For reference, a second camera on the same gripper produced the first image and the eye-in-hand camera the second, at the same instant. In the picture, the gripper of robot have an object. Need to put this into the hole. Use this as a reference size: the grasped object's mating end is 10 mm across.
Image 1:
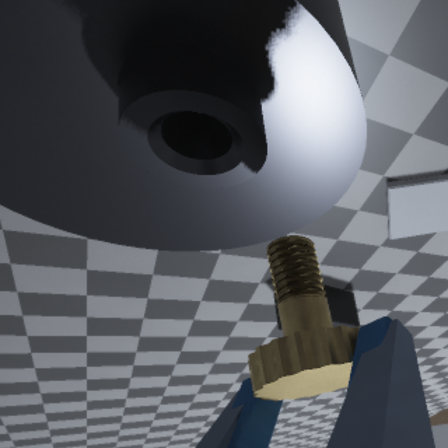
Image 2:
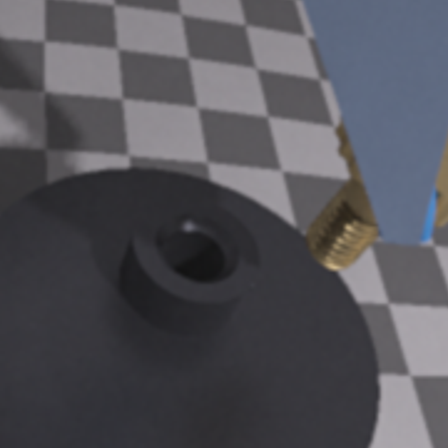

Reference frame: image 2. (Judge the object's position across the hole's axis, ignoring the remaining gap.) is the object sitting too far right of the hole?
yes

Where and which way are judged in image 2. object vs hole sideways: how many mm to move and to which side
19.5 mm, left

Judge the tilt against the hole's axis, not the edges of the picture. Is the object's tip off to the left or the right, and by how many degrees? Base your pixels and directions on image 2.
The left, 5°

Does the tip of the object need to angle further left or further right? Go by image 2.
Further right
